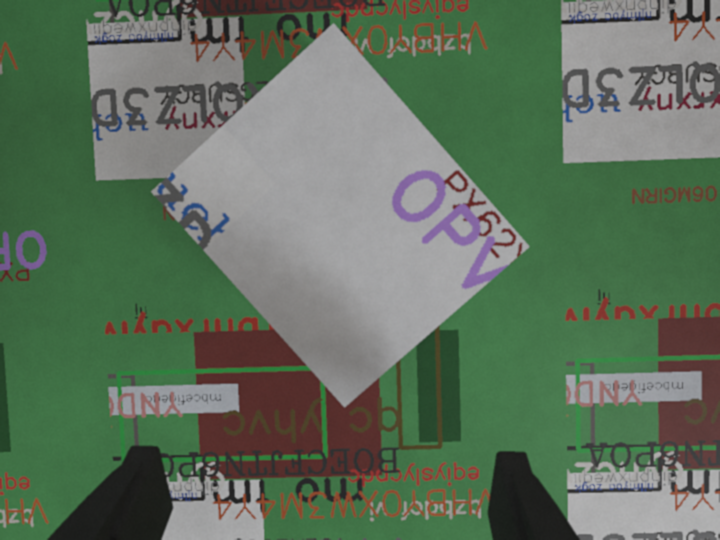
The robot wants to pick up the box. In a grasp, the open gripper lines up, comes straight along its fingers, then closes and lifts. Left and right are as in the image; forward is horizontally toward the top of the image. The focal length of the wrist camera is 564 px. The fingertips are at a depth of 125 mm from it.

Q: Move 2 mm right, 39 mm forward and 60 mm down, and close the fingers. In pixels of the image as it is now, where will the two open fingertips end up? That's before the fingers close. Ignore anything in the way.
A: (240, 281) and (461, 283)

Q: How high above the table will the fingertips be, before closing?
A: 17 mm

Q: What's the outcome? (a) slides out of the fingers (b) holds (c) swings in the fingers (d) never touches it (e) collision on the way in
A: e
